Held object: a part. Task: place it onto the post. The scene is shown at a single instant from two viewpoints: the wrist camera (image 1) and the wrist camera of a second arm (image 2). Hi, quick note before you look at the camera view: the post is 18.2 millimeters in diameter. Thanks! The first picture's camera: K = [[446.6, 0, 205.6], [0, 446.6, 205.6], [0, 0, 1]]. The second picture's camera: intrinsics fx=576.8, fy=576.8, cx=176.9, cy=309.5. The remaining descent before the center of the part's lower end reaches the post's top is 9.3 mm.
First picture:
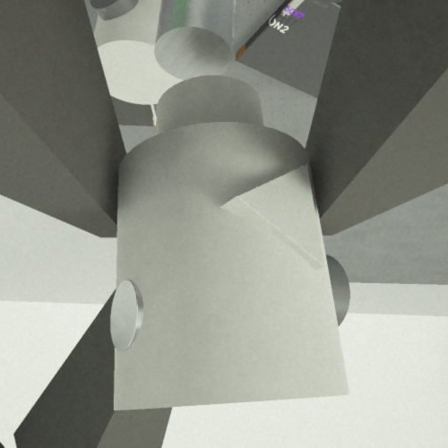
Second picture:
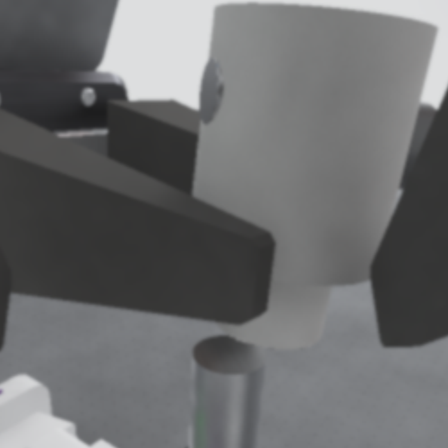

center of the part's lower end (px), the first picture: [208, 108]
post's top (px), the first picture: [193, 56]
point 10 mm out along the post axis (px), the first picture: [189, 91]
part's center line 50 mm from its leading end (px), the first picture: [224, 321]
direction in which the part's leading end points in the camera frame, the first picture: [-0.06, -0.92, 0.40]
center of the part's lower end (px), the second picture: [267, 325]
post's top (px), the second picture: [229, 353]
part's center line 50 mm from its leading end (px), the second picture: [308, 100]
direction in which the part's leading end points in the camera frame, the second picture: [-0.10, 0.92, 0.38]
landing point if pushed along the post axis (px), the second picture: [263, 359]
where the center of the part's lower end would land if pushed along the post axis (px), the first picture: [211, 77]
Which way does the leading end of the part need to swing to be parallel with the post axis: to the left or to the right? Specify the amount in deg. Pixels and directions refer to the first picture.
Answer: right, 7°
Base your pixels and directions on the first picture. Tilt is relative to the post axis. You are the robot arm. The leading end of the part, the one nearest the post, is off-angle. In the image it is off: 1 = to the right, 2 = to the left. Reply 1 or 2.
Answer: 2
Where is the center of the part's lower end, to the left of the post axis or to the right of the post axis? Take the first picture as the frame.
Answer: right
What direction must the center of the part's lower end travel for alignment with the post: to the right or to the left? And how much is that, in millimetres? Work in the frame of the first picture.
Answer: left, 4.8 mm
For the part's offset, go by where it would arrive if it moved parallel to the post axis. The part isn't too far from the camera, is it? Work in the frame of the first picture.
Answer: Yes, it is.
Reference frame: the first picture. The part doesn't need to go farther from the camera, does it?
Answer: No, it doesn't.
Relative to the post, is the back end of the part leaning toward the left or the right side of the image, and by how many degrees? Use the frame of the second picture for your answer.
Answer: Toward the right side, 4 degrees
